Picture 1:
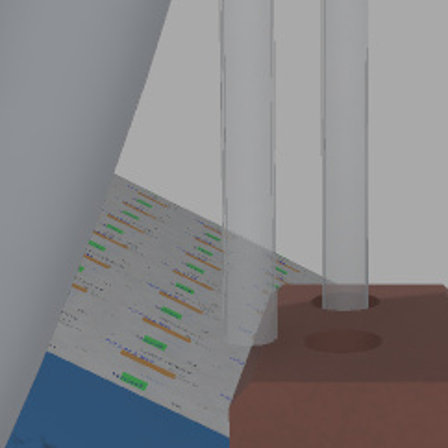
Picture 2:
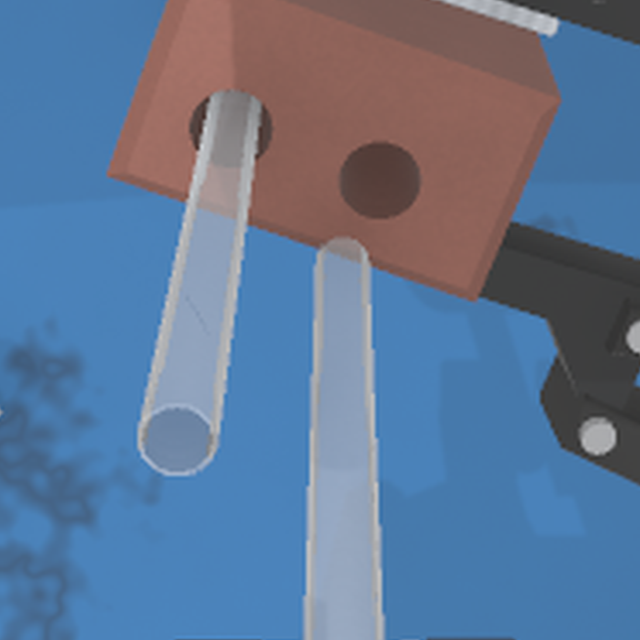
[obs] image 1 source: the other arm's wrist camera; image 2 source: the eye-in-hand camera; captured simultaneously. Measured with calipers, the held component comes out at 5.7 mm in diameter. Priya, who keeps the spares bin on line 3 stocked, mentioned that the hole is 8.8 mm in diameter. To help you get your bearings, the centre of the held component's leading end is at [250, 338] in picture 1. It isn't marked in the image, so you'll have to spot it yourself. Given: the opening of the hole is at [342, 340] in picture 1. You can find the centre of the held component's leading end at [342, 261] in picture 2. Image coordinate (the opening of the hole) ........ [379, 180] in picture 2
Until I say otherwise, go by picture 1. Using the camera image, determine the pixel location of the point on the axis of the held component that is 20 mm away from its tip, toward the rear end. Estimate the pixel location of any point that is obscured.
[248, 154]

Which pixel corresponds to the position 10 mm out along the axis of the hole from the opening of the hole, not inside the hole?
[342, 249]

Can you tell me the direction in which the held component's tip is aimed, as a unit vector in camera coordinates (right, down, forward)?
[0.00, 0.99, 0.11]

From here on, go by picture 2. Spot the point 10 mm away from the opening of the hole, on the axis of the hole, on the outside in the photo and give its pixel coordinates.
[381, 215]

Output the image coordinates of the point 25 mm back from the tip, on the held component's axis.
[342, 366]

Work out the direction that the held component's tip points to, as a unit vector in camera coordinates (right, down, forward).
[-0.01, -0.25, 0.97]

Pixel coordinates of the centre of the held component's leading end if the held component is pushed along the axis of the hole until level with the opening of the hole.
[342, 261]

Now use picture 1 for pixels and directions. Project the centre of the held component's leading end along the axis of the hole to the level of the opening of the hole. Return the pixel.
[250, 339]

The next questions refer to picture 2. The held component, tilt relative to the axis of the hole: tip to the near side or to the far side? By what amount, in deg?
0°

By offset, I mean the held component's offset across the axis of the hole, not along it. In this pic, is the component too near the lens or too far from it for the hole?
Too far

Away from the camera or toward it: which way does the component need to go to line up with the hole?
toward

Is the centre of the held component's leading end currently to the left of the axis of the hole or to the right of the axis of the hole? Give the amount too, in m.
0.0042 m left

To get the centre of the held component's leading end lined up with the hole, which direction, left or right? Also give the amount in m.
0.0042 m right
